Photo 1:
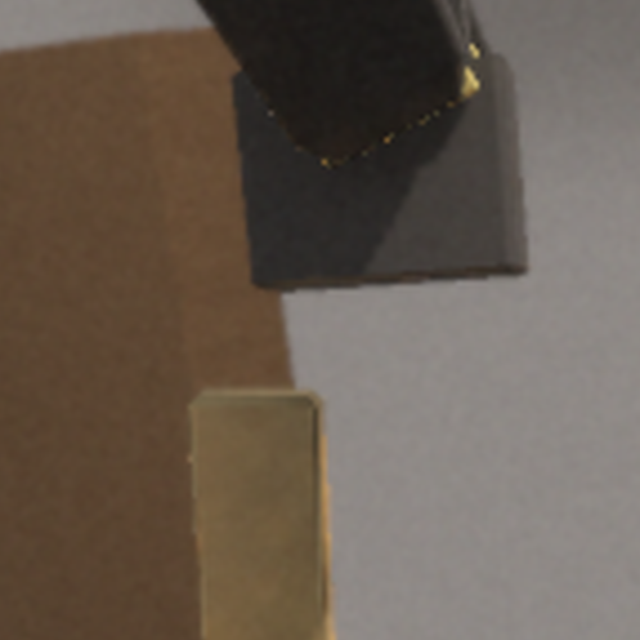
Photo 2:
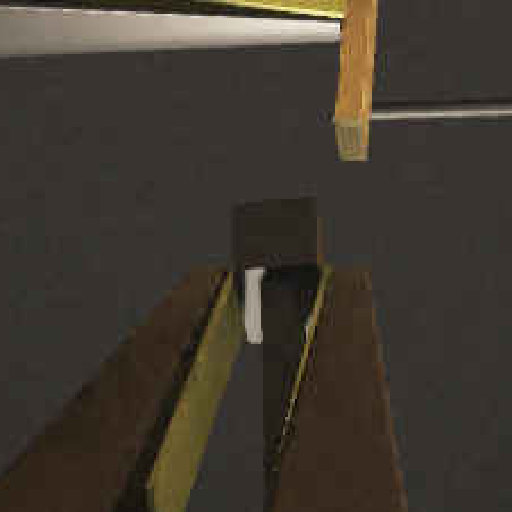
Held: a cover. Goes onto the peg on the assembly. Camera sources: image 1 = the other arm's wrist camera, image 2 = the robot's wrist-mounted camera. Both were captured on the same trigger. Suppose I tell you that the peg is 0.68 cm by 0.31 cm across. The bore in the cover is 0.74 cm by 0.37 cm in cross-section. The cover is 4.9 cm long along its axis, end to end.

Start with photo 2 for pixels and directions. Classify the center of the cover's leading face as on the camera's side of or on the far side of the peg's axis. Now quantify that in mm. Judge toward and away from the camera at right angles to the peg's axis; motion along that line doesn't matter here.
9.6 mm to the far side

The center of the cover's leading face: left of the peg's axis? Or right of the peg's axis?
Left

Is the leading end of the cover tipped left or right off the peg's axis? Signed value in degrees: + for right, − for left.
-6

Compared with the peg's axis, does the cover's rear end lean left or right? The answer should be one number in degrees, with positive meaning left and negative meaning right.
-6

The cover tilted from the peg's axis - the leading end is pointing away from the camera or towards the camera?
Away

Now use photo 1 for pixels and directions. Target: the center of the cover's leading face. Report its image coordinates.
(395, 282)

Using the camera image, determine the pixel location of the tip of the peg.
(255, 392)

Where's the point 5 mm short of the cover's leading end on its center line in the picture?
(385, 176)

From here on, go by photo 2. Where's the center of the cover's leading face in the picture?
(281, 236)

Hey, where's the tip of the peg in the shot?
(350, 143)

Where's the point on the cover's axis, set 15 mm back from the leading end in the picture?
(283, 343)

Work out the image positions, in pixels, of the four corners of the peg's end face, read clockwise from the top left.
(338, 126), (358, 126), (362, 161), (343, 161)

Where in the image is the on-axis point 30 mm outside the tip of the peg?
(331, 378)

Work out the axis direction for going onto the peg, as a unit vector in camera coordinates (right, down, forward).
[-0.02, -0.81, 0.58]

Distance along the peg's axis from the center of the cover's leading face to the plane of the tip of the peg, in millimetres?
6.4 mm

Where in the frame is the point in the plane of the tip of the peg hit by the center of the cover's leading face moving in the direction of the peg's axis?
(286, 192)

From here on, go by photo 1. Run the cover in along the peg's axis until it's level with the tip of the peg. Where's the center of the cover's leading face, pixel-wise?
(399, 414)
